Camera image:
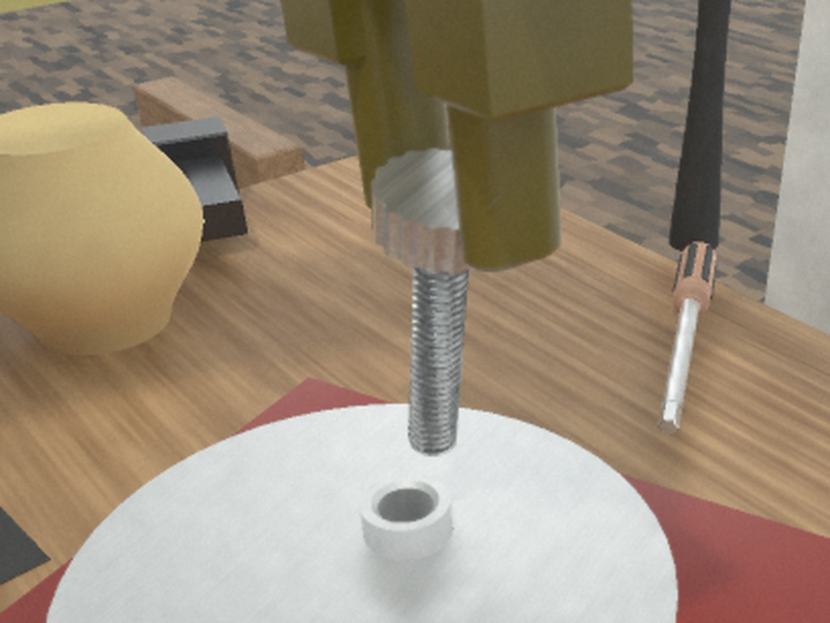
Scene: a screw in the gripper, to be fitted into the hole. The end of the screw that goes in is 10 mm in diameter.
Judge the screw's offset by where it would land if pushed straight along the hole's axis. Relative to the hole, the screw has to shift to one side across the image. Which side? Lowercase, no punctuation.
left
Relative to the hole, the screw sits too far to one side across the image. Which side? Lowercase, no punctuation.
right
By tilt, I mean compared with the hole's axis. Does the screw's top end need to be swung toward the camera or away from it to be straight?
The top end needs to be swung away from the camera.
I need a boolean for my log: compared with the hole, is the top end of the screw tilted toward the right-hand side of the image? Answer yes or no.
yes
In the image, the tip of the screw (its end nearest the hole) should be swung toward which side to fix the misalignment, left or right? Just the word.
right
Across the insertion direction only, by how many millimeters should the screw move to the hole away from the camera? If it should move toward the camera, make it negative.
-6.0 mm
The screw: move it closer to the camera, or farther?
Closer
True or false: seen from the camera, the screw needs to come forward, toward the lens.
True
